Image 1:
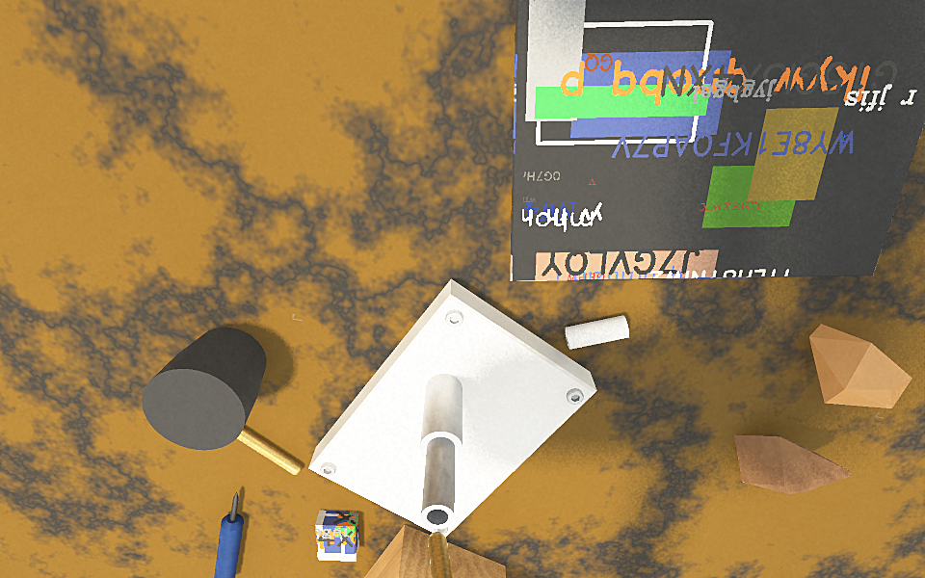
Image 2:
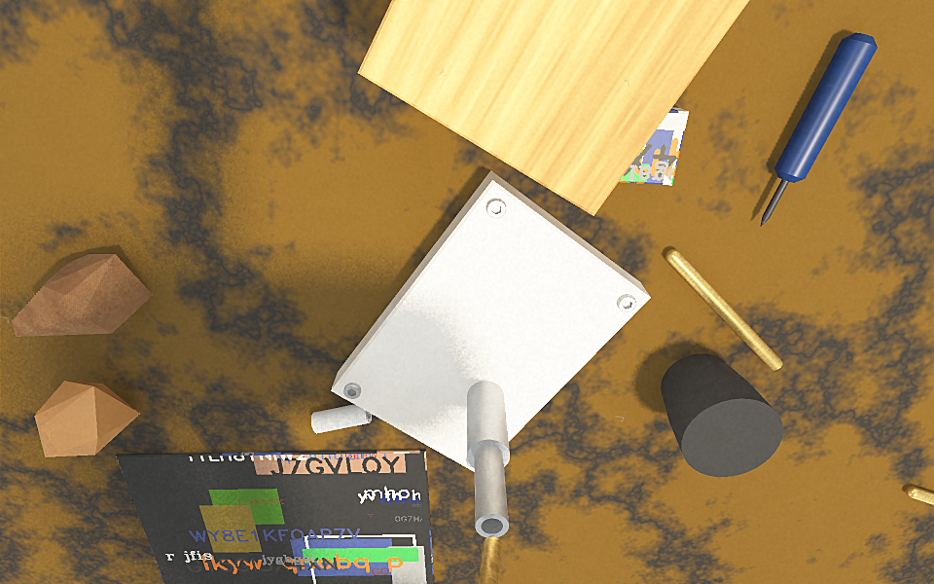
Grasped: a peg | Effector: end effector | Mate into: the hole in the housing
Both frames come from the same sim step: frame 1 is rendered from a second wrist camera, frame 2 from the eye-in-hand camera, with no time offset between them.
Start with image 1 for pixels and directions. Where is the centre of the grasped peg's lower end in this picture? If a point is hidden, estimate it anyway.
(436, 534)
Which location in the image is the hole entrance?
(437, 517)
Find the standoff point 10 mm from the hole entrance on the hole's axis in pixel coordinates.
(435, 552)
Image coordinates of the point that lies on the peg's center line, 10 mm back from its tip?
(441, 571)
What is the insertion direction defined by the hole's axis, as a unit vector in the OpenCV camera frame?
[0.00, -0.43, 0.90]
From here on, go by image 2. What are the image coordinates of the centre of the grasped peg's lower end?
(493, 538)
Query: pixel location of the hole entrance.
(492, 526)
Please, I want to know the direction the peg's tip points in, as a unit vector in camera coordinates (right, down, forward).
[0.16, -0.44, 0.89]
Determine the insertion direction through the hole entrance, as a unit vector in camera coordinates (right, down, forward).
[0.00, -0.43, 0.90]
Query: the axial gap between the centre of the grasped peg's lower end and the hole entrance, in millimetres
4.4 mm
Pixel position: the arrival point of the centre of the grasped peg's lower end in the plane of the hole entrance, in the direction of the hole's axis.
(492, 523)
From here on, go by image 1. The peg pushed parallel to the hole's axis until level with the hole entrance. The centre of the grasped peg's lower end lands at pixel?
(436, 519)
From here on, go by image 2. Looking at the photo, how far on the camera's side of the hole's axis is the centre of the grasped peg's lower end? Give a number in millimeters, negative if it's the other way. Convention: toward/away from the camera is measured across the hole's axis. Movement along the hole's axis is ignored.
0.9
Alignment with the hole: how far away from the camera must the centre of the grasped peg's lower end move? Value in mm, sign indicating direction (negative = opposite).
0.9
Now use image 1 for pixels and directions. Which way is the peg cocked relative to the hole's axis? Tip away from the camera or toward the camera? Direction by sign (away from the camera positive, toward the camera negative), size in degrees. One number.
1
